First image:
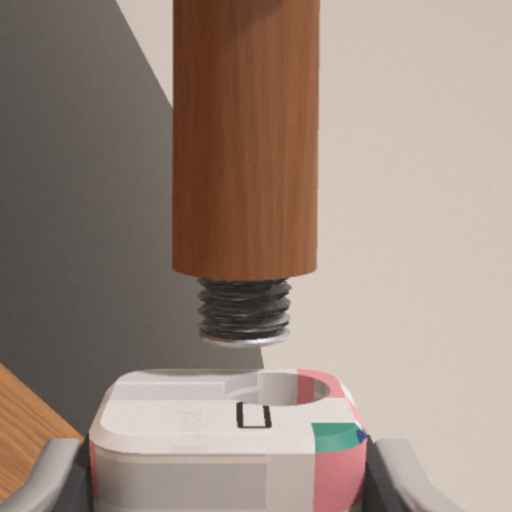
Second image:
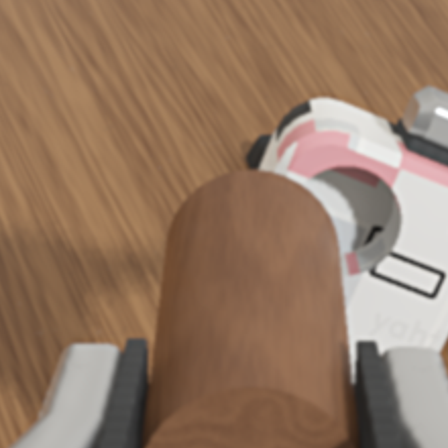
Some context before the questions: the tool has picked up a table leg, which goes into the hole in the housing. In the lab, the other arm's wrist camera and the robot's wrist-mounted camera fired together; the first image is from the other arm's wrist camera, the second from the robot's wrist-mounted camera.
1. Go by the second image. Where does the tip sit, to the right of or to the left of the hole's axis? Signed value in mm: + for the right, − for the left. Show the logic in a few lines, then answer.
Tip at [252, 230], hole at [344, 221]
Gap along the axis ≈ 5.1 mm
Pushed straight in, it lands at [252, 220]
Its miss has a component of 91.1 px to the left
Scale that way ≈ 6.73 px/mm
Offset = 91.1 / 6.73 = 13.5 mm
So: -13.5

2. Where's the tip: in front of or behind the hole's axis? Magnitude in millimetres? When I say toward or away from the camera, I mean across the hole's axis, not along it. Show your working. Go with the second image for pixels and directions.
The second image: tip at [252, 230], hole at [344, 221]
The first image: tip at [243, 336], hole at [276, 388]
Let g be the gap along the axis, d the offset away from the second image's camera, and s the offset to the right in the second image
s ≈ -13.5 mm
In the second image it looks -1.9 mm out along the axis: 0.29 g + 0.95 d + 0.12 s = -1.9
In the first image it looks 8.7 mm out along the axis: 0.95 g - 0.16 d - 0.26 s = 8.7
Solving: g = 5.1 mm, d = -1.9 mm
So: 1.9 mm in front
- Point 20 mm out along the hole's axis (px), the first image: [278, 259]
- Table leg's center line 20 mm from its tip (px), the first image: [244, 215]
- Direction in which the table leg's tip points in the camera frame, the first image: [0.00, 0.93, 0.36]
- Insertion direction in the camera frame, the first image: [0.00, 0.93, 0.36]
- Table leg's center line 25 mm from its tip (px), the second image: [252, 287]
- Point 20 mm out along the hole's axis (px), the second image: [354, 264]
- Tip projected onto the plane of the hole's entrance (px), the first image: [243, 365]
